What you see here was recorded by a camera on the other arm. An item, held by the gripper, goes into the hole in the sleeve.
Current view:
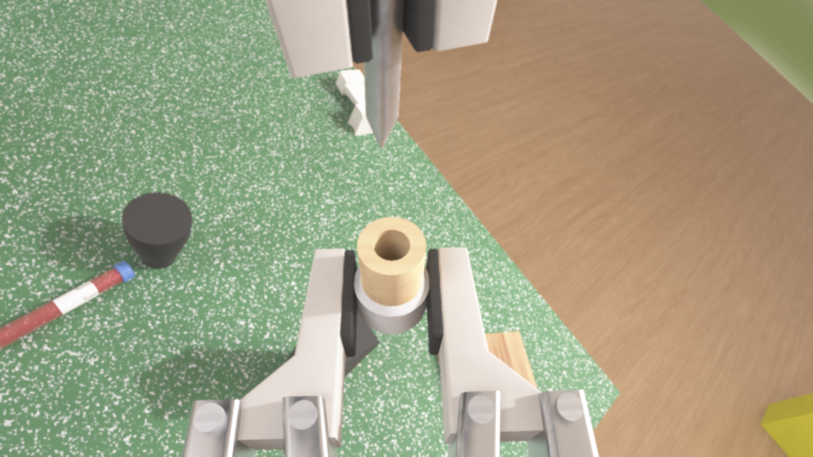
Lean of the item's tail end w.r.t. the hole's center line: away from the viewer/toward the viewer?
toward
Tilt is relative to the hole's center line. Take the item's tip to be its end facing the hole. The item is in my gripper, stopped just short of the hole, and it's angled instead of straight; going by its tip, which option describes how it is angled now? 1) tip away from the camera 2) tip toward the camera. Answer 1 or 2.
1
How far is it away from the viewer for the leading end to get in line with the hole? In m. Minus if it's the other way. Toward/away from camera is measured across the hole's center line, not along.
-0.0002
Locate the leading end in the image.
[381, 146]
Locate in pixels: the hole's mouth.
[391, 244]
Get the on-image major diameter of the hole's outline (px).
37
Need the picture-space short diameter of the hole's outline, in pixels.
31
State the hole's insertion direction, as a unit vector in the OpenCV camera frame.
[-0.04, 0.57, 0.82]
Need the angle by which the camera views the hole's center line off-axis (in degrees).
33
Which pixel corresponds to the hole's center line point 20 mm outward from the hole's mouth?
[391, 170]
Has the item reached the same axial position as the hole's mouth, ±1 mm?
no
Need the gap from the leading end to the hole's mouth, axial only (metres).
0.0246
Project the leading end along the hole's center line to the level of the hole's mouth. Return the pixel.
[384, 243]
